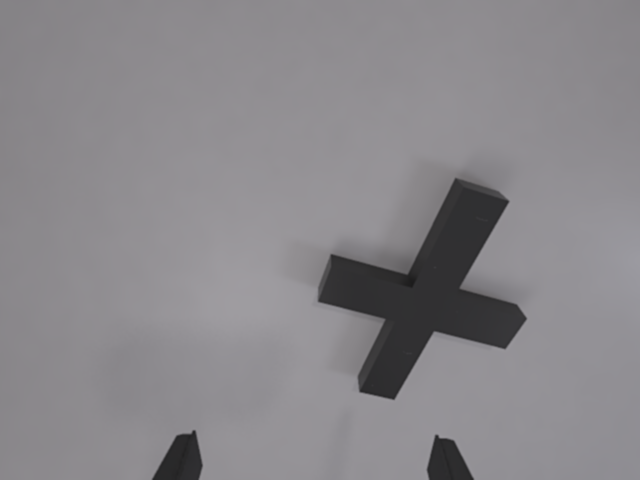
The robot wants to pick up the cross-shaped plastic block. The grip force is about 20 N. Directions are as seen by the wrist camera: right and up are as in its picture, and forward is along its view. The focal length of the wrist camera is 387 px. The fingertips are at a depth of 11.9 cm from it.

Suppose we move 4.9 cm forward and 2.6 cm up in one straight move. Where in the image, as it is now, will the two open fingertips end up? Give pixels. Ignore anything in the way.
(235, 328) and (399, 331)

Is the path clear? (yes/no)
yes
